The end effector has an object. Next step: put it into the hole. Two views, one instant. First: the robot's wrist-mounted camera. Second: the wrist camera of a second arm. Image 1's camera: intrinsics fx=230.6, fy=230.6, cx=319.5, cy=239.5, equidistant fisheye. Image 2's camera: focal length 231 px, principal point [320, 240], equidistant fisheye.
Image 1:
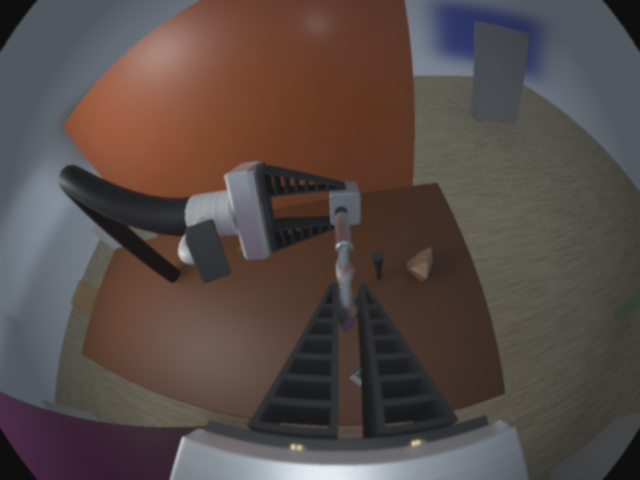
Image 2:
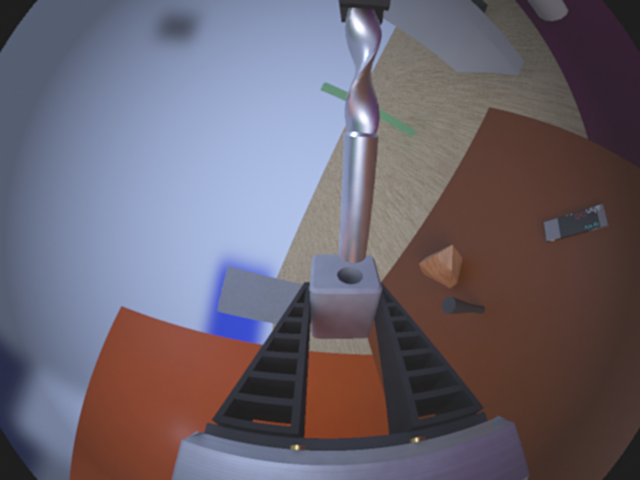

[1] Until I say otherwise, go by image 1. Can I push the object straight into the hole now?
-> Yes. It's lined up and straight, so push it straight in.
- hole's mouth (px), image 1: [341, 212]
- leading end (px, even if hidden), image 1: [341, 217]
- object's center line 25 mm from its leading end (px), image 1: [342, 229]
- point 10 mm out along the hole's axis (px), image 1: [341, 216]
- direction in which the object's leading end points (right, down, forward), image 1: [0.05, -0.50, 0.86]
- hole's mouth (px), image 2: [350, 275]
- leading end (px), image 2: [352, 256]
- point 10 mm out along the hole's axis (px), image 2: [351, 259]
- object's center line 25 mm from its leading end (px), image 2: [356, 207]
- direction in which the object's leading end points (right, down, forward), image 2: [0.00, 0.84, 0.54]
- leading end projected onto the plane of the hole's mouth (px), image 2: [350, 275]
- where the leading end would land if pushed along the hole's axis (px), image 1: [341, 212]
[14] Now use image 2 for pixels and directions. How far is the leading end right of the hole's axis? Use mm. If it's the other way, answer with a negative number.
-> 0.0
